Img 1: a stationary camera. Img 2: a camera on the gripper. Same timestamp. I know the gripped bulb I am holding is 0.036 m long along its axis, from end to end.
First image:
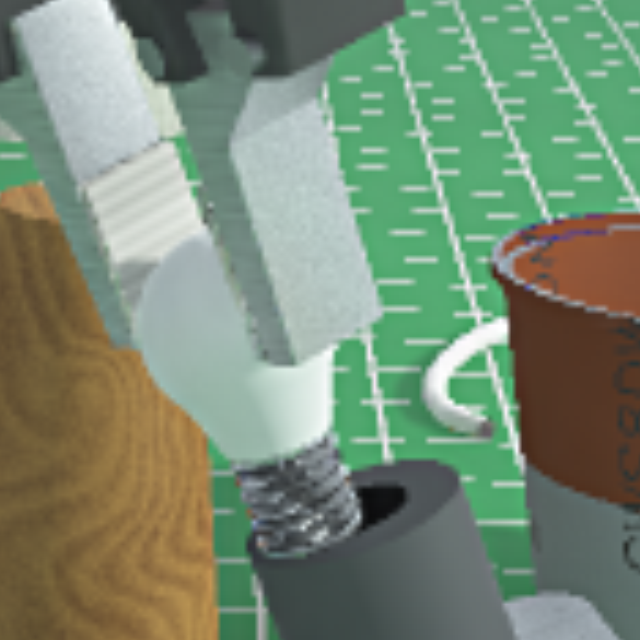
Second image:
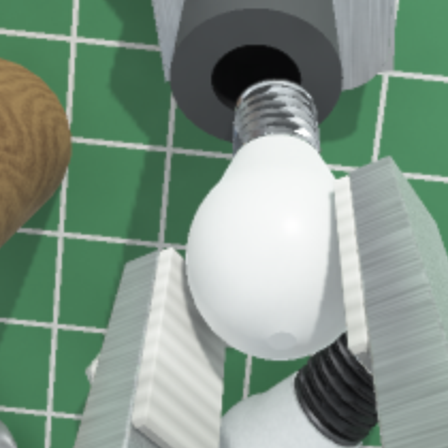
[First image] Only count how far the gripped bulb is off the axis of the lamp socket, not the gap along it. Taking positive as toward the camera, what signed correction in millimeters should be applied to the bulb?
-3 mm

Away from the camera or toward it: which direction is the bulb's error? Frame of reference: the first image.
Toward the camera.

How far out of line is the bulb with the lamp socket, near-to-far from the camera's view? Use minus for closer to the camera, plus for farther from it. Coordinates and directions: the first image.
-3 mm

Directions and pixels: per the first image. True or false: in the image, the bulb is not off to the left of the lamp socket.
False

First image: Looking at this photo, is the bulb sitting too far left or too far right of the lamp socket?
It's sitting too far left.
